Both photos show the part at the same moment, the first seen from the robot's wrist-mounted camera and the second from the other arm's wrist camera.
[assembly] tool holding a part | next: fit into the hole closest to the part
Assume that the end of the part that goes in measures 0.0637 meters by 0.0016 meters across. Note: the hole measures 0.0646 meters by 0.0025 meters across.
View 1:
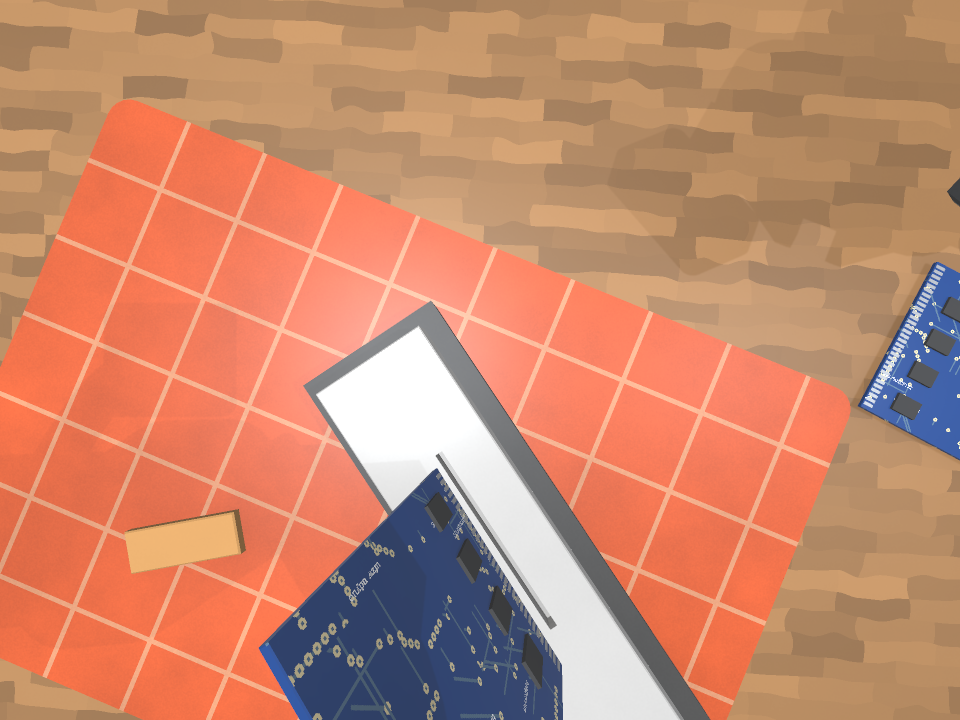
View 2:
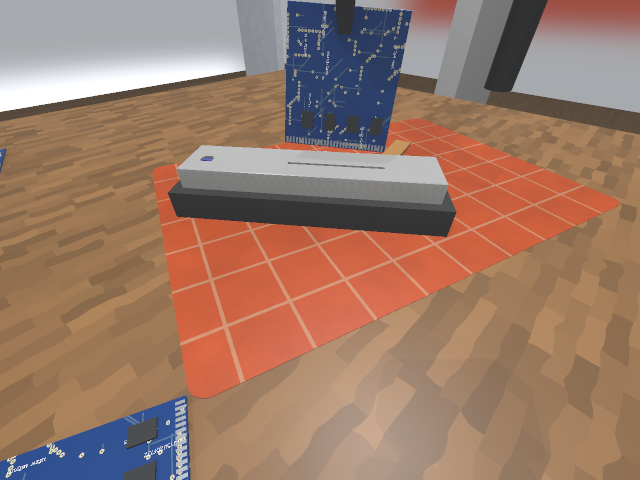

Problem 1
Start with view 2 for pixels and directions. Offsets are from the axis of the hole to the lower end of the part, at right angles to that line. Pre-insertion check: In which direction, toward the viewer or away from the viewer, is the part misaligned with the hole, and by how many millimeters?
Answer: Away from the viewer, 1.5 mm
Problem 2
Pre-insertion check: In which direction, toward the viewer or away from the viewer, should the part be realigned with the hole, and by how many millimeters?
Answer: Toward the viewer, 1.5 mm
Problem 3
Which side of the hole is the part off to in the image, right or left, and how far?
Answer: Left, 1.4 mm
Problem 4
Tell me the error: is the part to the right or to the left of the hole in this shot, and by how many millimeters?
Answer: To the left, 1.4 millimeters
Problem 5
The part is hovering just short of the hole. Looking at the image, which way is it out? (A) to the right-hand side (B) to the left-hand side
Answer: B
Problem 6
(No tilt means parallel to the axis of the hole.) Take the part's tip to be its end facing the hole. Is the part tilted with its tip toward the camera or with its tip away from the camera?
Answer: It's tilted 10° with its tip toward the camera.
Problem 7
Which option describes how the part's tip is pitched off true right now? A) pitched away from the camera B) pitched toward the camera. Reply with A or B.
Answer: B
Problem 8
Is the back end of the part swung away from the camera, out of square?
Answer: Yes
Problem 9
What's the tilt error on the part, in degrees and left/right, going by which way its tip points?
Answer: 4° left
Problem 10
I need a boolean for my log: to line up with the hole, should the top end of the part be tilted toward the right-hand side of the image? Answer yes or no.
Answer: no
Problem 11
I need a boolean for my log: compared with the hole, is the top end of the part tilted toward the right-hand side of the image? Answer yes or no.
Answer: yes
